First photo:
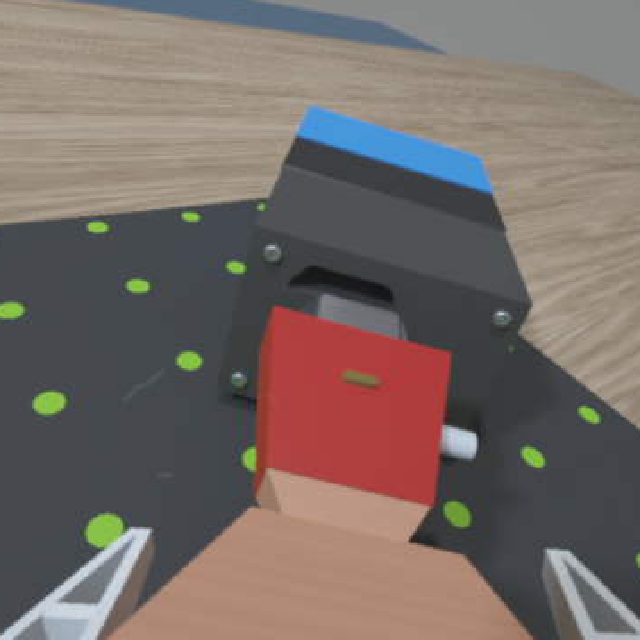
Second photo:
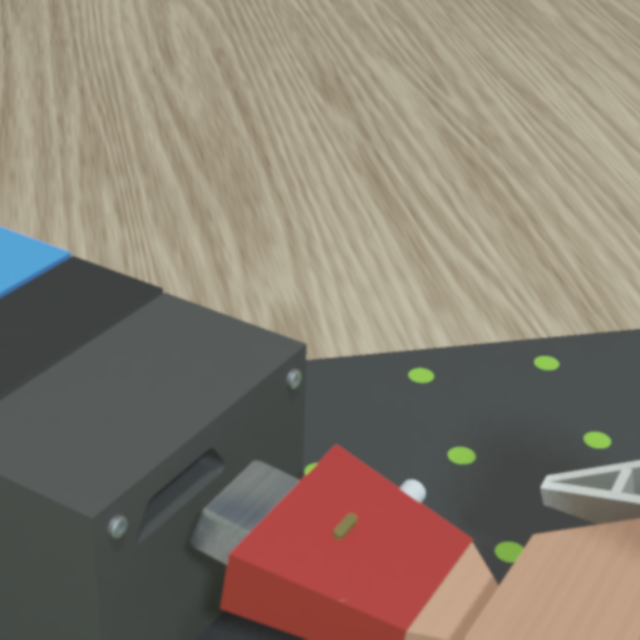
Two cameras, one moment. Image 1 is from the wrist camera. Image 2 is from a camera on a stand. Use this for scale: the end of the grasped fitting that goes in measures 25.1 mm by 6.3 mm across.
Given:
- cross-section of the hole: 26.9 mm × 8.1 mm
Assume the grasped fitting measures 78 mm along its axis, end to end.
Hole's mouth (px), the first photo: (345, 289)
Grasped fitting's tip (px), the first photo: (357, 313)
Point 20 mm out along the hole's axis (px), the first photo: (338, 343)
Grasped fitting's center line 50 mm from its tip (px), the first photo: (338, 546)
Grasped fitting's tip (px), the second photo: (228, 495)
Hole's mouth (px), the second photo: (181, 489)
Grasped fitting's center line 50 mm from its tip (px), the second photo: (470, 620)
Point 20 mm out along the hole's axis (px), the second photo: (271, 528)
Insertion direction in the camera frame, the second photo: [-0.86, -0.29, 0.42]
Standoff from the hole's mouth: 8.3 mm
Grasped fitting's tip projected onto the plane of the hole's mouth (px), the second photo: (192, 479)
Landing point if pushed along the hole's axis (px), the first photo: (358, 292)
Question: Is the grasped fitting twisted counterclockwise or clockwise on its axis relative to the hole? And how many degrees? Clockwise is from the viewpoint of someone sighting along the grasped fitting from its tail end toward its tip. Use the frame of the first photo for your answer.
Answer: Clockwise, 1°
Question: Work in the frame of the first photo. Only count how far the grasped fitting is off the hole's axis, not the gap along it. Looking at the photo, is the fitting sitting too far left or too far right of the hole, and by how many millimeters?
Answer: Too far right, 3.1 mm
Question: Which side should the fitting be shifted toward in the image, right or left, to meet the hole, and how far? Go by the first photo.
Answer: Left, 3.1 mm
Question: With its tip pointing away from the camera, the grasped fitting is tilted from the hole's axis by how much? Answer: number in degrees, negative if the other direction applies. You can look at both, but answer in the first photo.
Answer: -8
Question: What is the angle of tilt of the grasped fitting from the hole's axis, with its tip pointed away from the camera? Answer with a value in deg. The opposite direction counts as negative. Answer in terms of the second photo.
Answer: -7
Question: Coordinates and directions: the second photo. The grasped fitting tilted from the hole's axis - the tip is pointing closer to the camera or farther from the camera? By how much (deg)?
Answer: Closer, 7°
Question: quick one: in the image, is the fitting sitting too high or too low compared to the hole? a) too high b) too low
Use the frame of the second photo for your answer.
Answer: a
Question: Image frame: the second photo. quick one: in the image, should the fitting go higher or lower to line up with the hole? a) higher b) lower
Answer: b
